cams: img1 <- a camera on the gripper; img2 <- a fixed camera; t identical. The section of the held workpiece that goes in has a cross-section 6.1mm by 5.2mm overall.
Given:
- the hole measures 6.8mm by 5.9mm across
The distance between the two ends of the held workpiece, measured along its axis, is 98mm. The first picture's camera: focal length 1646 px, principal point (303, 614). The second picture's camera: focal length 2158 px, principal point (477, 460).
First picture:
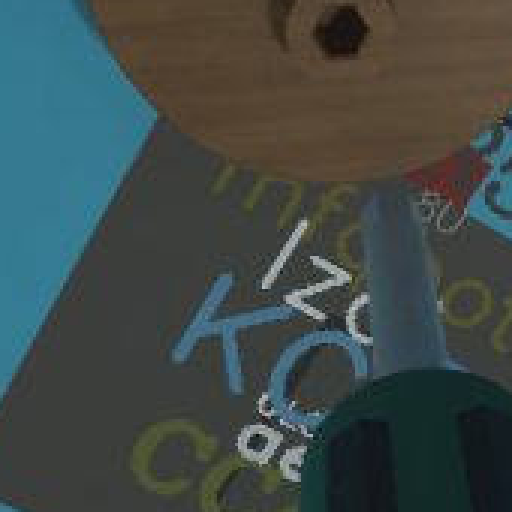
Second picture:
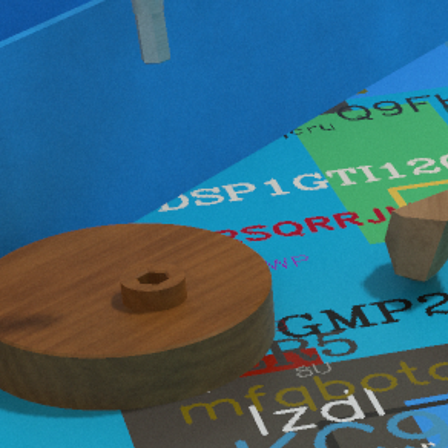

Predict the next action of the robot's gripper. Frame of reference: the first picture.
Tilt the held workpiece's tail end 5° away from the camera, pivoting on its leading end. Turn it 5° counterclockwise, as seen from its tail end. Shift the held workpiece 3.8 mm left and 3.3 mm toward the camera. Then push it straight in.
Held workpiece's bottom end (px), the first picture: (391, 212)
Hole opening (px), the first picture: (341, 32)
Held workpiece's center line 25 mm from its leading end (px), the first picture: (403, 307)
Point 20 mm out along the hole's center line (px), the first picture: (344, 91)
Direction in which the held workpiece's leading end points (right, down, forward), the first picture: [0.00, -0.54, 0.84]
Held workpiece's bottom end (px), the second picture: (156, 60)
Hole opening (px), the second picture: (152, 276)
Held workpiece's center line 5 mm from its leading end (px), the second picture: (152, 35)
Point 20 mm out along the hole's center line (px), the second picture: (143, 187)
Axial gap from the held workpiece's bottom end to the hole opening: 46.4 mm
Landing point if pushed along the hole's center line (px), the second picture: (176, 273)
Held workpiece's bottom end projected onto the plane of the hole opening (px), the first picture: (374, 55)
